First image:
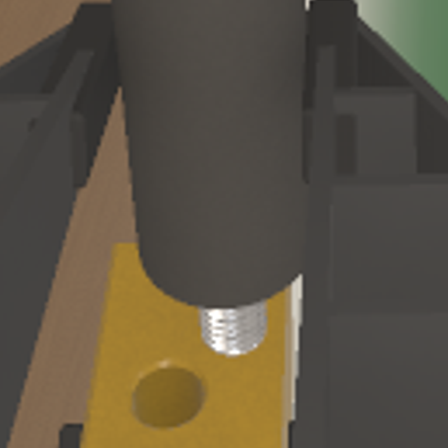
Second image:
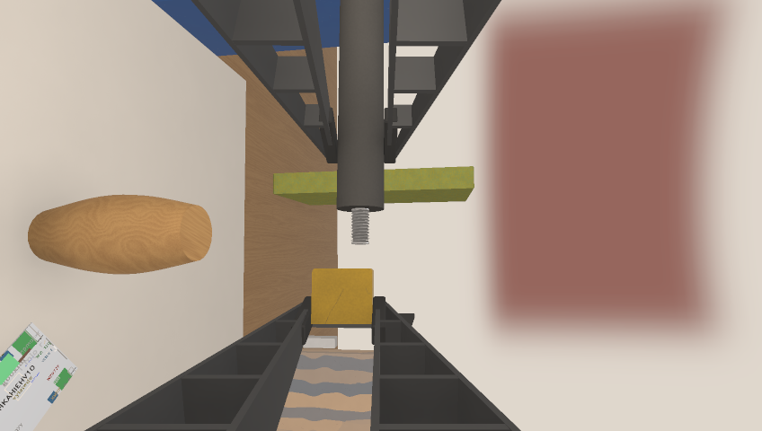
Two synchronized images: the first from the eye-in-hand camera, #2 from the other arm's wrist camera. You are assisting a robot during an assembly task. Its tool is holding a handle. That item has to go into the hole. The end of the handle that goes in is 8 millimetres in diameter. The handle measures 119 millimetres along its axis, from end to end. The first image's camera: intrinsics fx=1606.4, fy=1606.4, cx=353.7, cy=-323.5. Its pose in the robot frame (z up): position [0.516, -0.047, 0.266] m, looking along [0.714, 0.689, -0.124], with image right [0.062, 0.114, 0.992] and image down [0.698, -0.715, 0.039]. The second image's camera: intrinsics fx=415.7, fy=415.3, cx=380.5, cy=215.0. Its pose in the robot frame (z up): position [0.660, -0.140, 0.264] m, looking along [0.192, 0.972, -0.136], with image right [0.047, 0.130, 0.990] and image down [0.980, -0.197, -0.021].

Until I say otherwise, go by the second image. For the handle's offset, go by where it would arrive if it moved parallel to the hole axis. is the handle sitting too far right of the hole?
yes

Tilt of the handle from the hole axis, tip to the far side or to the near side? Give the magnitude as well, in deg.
0°
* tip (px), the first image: (234, 330)
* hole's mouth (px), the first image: (167, 393)
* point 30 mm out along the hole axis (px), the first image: (148, 210)
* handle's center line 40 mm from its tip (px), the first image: (214, 66)
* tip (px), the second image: (360, 244)
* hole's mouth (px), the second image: (339, 268)
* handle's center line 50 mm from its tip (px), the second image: (360, 129)
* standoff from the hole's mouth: 0.0103 m
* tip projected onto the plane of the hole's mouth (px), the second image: (360, 268)
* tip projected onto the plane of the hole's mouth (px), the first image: (238, 389)
